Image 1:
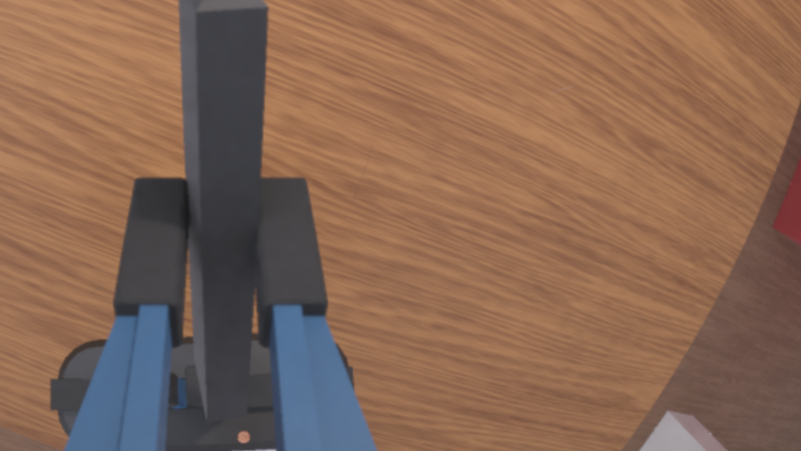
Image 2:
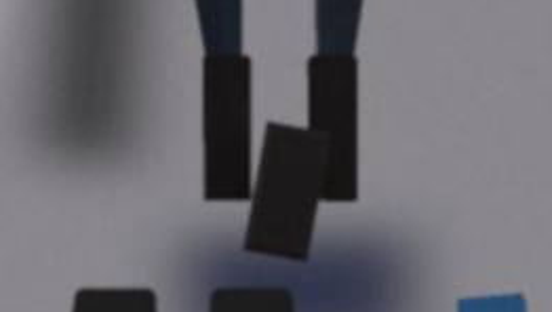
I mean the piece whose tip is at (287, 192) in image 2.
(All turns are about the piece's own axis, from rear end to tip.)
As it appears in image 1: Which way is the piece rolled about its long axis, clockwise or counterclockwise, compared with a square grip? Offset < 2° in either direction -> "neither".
Counterclockwise

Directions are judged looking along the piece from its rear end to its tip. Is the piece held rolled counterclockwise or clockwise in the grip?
Counterclockwise

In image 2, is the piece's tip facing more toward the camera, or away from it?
Toward
